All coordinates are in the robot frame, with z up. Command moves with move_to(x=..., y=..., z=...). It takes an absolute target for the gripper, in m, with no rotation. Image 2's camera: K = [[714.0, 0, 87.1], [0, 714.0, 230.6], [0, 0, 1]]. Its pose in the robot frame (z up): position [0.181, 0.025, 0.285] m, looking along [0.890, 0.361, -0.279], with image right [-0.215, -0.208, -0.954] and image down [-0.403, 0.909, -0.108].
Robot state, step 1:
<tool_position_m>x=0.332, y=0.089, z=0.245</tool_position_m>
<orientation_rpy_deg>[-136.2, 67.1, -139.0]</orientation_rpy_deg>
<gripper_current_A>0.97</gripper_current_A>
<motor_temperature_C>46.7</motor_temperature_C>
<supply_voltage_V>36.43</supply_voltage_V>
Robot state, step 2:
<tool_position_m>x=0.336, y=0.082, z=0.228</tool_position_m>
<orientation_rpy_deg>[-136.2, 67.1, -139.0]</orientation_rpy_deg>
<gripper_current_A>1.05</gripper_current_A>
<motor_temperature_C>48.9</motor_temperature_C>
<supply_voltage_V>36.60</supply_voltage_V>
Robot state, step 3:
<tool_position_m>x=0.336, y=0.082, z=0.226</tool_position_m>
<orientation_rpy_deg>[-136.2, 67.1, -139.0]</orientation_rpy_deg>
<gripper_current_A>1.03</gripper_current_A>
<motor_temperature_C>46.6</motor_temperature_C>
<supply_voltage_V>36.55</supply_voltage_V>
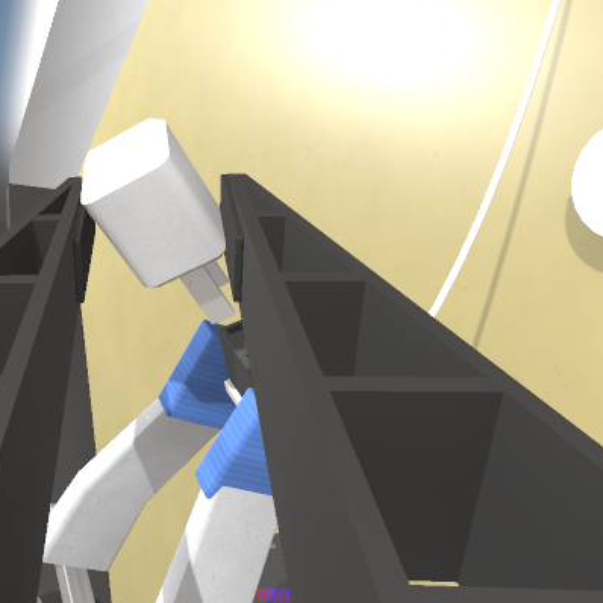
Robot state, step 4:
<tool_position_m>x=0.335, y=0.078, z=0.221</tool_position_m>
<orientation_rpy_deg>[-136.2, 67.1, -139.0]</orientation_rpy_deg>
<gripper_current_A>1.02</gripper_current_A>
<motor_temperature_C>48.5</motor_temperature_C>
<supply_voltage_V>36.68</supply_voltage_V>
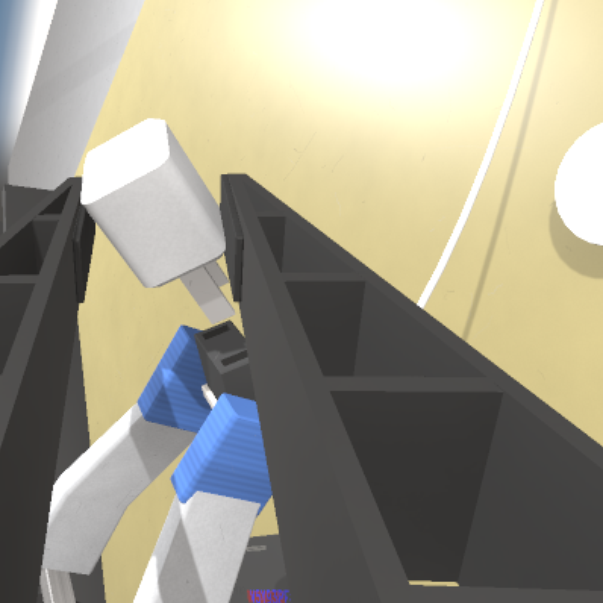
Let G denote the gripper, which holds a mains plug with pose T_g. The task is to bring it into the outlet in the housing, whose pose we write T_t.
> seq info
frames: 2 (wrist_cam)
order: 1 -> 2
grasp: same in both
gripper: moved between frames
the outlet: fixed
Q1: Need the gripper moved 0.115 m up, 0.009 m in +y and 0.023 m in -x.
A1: move_to(x=0.312, y=0.087, z=0.336)
